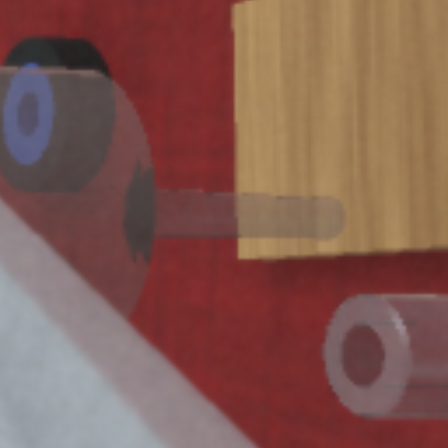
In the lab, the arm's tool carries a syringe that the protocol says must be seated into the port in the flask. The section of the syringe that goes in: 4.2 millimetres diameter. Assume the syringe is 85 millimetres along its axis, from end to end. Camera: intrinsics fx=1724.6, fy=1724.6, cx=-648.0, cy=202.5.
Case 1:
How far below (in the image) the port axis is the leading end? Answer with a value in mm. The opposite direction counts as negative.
-11
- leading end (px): (331, 218)
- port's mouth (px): (362, 355)
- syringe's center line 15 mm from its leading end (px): (159, 214)
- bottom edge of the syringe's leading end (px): (331, 238)
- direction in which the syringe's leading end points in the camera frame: [0.99, 0.03, 0.11]
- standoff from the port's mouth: 3 mm
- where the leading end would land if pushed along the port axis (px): (366, 219)
